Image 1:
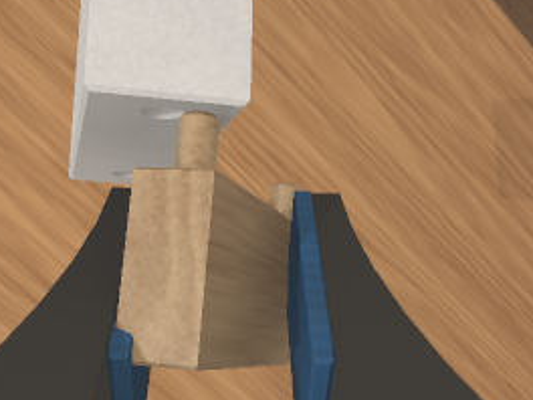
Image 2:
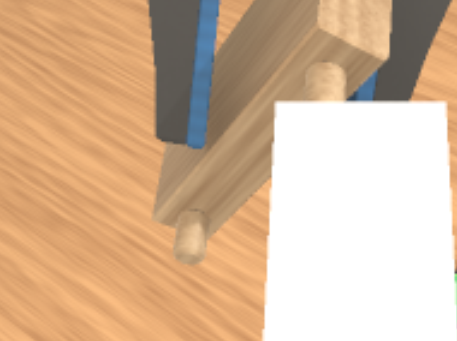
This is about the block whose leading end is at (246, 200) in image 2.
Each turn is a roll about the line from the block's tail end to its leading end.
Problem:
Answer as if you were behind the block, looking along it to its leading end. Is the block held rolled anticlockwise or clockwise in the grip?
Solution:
anticlockwise

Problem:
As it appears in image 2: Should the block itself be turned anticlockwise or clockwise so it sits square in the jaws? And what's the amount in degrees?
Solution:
anticlockwise, 20°

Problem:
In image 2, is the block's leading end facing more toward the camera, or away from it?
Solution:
toward

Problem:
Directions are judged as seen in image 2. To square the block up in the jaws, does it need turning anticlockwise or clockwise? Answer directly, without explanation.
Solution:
anticlockwise
